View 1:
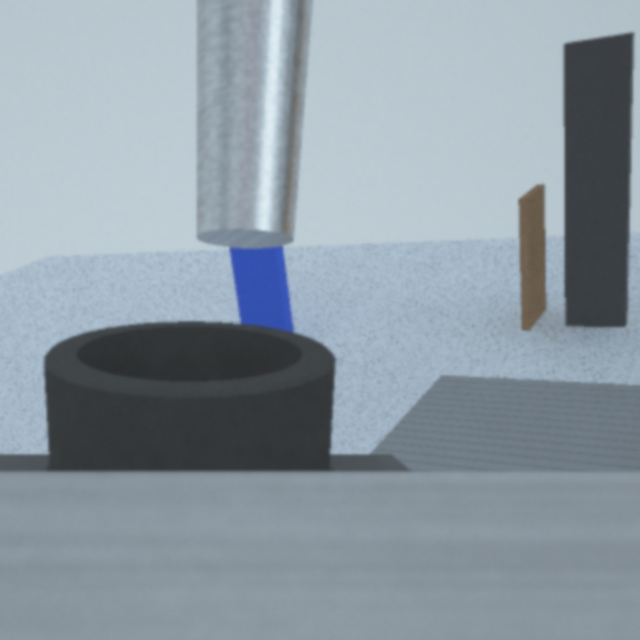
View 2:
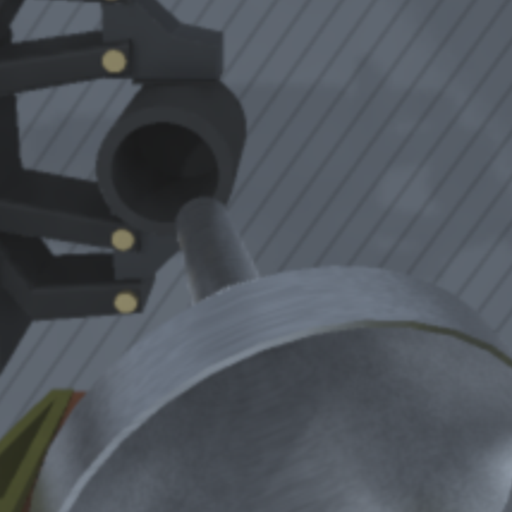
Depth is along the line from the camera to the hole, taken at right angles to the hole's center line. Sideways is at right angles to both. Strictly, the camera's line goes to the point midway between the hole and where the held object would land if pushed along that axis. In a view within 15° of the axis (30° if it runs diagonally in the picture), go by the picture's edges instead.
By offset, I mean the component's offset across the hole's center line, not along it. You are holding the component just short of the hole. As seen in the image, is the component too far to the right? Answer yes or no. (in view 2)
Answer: Yes
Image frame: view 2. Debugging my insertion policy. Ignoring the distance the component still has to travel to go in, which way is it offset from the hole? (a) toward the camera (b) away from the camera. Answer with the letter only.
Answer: b
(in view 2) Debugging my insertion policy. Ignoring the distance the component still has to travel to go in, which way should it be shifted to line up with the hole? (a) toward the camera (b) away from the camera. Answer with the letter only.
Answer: a
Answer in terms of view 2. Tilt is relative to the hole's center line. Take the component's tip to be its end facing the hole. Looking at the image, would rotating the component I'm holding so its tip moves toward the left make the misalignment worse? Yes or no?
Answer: Yes
